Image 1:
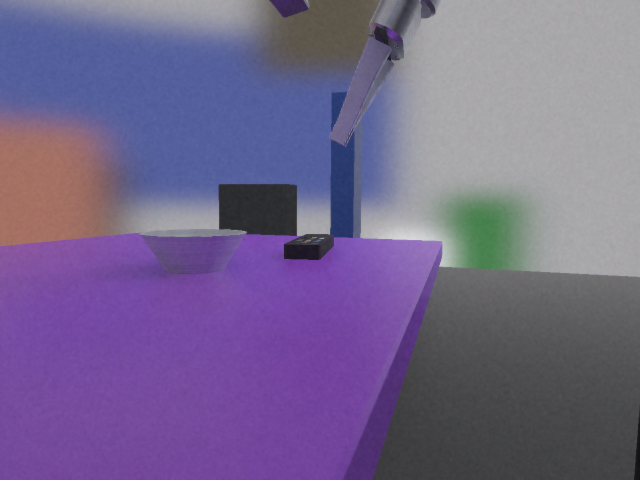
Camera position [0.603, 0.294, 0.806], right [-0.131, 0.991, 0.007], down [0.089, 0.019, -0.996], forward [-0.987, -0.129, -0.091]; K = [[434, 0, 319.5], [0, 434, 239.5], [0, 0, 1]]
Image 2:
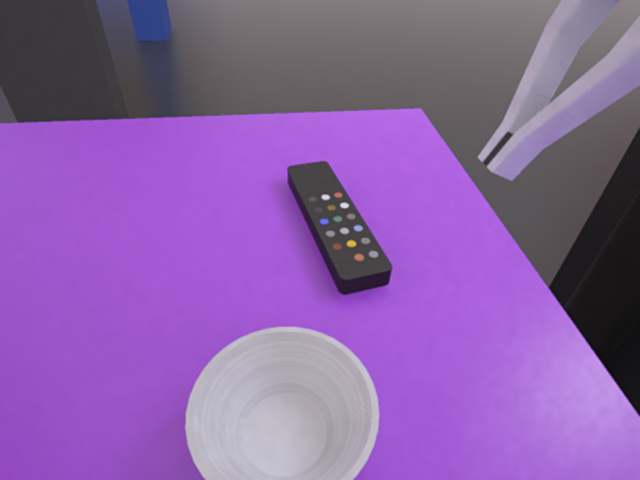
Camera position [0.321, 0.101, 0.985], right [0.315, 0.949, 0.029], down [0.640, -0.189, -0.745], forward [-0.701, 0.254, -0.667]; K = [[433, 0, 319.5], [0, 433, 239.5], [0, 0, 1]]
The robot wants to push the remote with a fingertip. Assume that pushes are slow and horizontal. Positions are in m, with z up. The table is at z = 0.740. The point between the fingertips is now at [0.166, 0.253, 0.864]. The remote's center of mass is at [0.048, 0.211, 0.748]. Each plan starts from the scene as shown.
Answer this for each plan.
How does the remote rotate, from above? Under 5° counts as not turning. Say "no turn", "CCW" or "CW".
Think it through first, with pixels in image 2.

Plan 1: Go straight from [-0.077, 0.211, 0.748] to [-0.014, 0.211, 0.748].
Center of mass: [332, 218]
Path: [293, 148] to [311, 180]
The line of the push goes through the center of mass.
That leaves almost no lever to turn it.
Answer: no turn

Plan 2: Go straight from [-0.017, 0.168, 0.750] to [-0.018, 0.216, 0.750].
Center of mass: [332, 218]
Path: [266, 183] to [314, 175]
Looking along the push, its line passes 0.066 m left of the center of mass.
Pushing on the left turns it clockwise.
Answer: CW
